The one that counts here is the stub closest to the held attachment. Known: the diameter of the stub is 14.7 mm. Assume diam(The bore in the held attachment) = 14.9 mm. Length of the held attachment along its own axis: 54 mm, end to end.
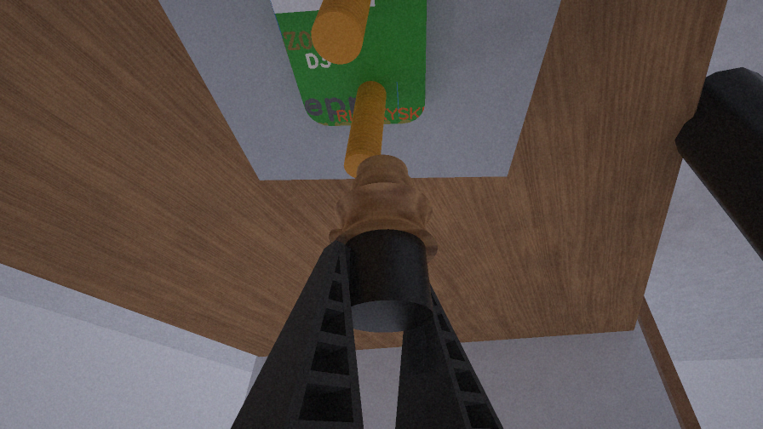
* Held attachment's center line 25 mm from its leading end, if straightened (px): [377, 229]
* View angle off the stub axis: 46 degrees
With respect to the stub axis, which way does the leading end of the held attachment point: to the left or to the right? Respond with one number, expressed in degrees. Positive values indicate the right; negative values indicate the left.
-5
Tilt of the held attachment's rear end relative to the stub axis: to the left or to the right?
Right
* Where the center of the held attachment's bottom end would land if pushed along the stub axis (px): [383, 151]
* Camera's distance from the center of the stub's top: 13.7 cm
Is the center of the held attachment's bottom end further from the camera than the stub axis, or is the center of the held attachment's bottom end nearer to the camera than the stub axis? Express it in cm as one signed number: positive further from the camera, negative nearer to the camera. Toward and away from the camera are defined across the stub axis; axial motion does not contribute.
-1.0
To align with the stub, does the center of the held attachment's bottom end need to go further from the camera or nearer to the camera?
Further
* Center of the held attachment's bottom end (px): [382, 172]
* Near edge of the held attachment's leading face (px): [384, 154]
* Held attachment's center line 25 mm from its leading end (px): [383, 229]
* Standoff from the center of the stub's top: 1.1 cm
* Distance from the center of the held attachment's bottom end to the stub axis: 1.3 cm
